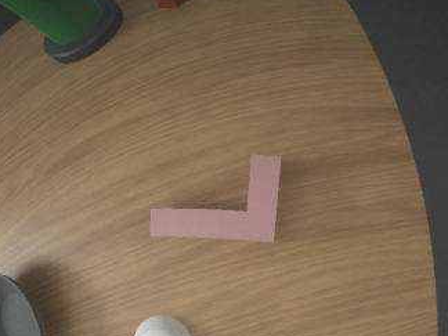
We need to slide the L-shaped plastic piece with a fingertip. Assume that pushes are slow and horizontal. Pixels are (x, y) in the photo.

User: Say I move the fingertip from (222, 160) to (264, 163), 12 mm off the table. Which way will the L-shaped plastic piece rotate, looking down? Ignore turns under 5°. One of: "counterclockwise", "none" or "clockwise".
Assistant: clockwise
